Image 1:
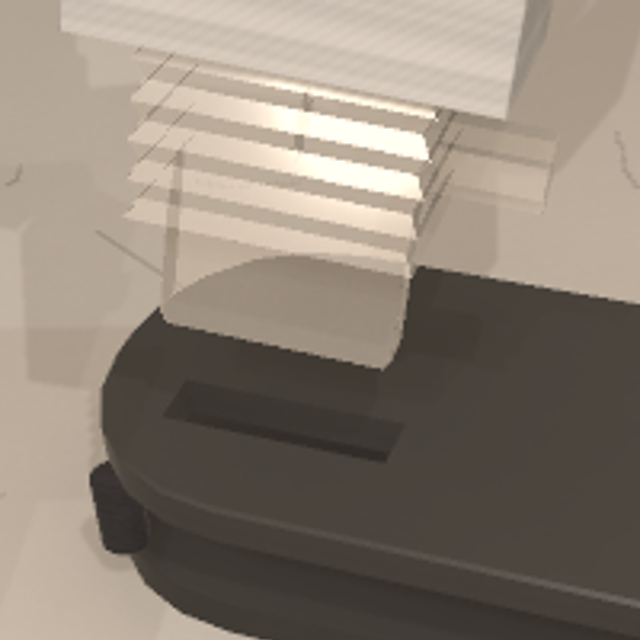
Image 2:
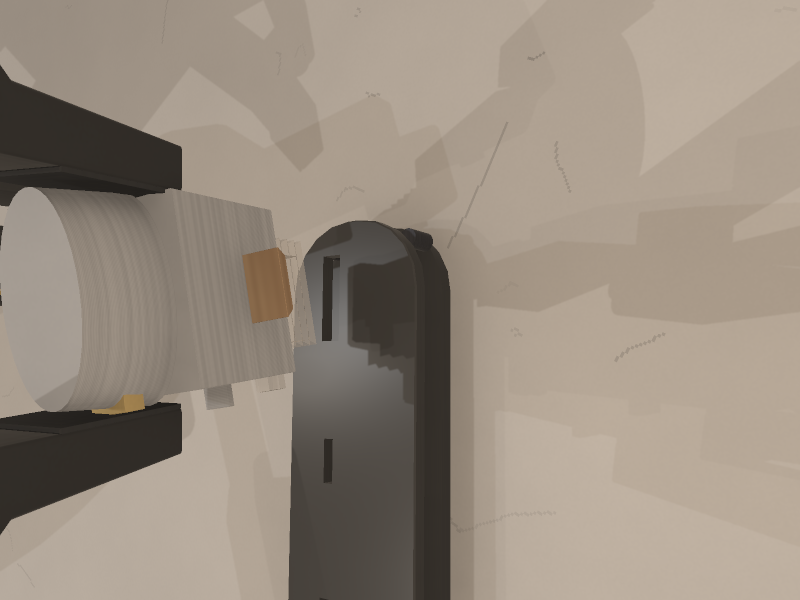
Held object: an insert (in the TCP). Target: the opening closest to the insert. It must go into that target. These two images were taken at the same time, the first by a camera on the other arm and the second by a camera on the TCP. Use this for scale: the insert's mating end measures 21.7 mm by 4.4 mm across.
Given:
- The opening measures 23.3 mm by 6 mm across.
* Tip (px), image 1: (279, 336)
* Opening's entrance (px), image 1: (282, 420)
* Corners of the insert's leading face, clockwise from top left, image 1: (178, 304), (393, 350), (383, 369), (165, 322)
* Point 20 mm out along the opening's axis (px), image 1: (264, 243)
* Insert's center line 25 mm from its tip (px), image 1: (310, 60)
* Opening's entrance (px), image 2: (330, 298)
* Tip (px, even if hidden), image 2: (298, 299)
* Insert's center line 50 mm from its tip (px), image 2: (174, 298)
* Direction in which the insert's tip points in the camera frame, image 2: [0.36, 0.00, 0.93]
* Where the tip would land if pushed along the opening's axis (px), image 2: (327, 302)
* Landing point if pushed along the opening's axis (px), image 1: (289, 431)
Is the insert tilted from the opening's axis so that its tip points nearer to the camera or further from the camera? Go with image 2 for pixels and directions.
Further
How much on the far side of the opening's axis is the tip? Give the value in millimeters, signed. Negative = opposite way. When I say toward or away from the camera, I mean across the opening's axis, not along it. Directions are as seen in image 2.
1
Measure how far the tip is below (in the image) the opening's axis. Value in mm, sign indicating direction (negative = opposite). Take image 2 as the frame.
1
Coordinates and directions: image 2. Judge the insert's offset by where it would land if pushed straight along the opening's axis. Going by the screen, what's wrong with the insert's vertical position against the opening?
It's low
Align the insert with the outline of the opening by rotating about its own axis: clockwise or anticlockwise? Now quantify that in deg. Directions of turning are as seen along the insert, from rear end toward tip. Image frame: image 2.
Clockwise, 8°
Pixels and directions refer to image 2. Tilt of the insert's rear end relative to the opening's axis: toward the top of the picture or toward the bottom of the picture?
Down
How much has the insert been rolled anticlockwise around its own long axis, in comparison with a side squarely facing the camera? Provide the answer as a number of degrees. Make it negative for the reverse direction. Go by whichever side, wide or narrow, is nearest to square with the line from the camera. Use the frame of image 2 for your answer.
10
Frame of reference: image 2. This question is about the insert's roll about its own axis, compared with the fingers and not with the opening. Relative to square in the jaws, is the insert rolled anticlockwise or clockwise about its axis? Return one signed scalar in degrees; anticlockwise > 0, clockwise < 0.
10
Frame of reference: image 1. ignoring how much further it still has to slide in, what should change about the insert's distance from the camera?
make it farther
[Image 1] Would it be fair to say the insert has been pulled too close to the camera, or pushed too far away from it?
pulled
